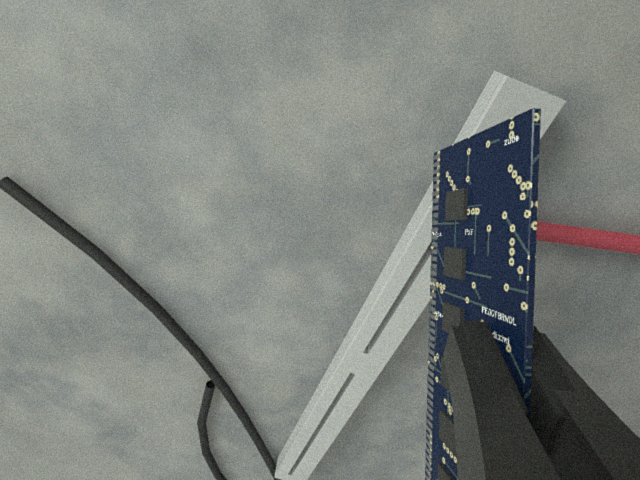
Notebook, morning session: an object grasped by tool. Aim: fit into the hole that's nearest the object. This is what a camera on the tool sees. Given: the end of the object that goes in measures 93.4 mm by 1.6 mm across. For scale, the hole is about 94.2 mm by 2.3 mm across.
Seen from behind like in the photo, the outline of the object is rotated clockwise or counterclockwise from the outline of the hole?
counterclockwise
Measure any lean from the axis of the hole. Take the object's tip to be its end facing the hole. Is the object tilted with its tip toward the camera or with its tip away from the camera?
It's tilted 25° with its tip away from the camera.
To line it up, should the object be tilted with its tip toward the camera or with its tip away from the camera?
Tilt it 25° with its tip toward the camera.
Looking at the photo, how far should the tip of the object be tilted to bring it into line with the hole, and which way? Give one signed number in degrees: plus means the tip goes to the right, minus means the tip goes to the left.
21°
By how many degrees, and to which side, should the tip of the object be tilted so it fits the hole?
21° to the right
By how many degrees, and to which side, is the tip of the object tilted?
21° to the left
